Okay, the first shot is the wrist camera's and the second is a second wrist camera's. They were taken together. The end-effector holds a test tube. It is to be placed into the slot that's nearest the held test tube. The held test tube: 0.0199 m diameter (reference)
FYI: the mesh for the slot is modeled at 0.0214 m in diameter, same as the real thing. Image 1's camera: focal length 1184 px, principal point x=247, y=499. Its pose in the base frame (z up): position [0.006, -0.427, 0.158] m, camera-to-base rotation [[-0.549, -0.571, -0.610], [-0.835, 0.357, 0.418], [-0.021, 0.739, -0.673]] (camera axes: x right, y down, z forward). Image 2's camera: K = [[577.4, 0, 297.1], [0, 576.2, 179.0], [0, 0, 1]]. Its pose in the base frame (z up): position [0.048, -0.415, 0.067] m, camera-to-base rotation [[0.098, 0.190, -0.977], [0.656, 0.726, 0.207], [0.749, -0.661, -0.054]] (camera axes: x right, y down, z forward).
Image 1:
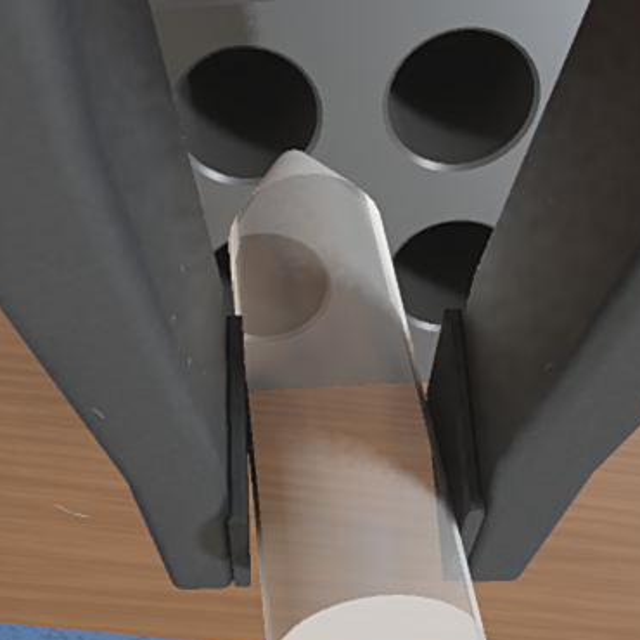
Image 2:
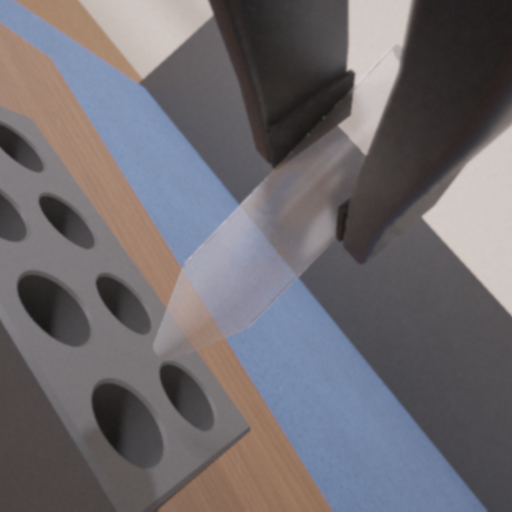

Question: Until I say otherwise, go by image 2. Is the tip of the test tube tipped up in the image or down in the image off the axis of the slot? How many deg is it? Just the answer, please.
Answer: 4.9 degrees down
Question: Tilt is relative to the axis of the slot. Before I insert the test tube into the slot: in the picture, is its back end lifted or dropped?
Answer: Lifted
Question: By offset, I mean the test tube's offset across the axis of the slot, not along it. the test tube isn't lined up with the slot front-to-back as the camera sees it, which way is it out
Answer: back, away from the camera
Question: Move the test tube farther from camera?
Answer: No
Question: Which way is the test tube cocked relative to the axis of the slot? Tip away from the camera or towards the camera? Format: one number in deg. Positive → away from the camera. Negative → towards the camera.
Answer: -0.9
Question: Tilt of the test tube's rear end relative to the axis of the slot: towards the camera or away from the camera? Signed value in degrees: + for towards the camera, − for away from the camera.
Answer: -0.9
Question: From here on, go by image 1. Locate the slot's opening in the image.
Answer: x=245, y=118
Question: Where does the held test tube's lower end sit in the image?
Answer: x=293, y=166
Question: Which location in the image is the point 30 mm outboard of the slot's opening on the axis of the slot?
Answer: x=240, y=238
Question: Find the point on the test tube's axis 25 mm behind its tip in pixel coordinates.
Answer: x=311, y=275
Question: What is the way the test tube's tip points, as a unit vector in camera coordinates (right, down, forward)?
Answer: [-0.07, -0.73, 0.68]
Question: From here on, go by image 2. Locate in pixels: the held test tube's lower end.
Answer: x=161, y=352
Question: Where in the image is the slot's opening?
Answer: x=131, y=421
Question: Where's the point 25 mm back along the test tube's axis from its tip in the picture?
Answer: x=239, y=271
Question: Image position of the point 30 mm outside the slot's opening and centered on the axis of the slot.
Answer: x=233, y=333
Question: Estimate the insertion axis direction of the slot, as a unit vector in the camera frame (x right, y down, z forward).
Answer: [-0.75, 0.66, 0.05]
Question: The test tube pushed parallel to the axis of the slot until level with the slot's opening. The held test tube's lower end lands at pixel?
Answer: x=112, y=395
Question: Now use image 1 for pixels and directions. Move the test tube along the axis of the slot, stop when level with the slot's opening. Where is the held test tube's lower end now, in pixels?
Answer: x=292, y=111
